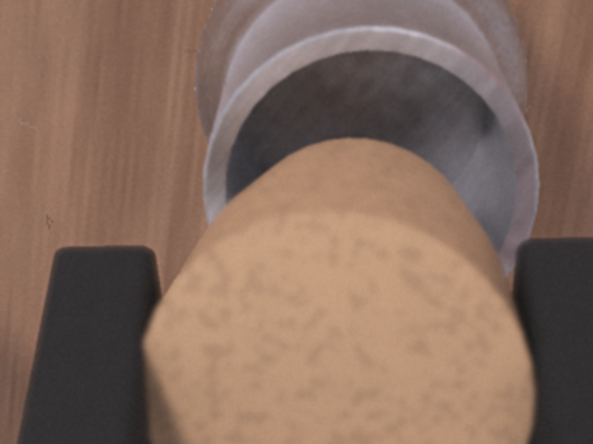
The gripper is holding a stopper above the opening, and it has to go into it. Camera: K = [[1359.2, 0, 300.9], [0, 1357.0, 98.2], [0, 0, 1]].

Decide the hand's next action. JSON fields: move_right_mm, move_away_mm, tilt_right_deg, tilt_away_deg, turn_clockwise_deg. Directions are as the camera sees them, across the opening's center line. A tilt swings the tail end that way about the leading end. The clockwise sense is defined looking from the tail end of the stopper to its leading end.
{"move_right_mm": 2.2, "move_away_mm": -4.8, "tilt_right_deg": 4, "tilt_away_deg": 0, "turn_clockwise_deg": 0}

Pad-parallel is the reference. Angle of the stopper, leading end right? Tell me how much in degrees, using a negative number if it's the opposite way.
4.4

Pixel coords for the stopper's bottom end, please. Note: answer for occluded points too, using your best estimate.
(354, 252)

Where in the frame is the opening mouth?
(370, 191)

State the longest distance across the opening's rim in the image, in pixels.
291

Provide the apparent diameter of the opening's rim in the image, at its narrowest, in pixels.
272

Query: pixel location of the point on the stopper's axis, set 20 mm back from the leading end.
(343, 331)

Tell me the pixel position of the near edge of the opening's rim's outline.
(361, 50)

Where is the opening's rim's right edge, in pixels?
(516, 181)

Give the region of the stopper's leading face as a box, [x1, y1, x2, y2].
[236, 138, 475, 360]

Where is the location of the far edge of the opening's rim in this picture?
(379, 323)

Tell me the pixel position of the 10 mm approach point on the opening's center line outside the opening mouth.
(373, 222)

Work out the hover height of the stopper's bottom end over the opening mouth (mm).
6

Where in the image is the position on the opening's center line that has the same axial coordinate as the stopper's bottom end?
(372, 210)

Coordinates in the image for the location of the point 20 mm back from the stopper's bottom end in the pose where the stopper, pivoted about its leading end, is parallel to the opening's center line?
(359, 331)

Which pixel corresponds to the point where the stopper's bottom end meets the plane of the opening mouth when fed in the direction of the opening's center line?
(353, 231)
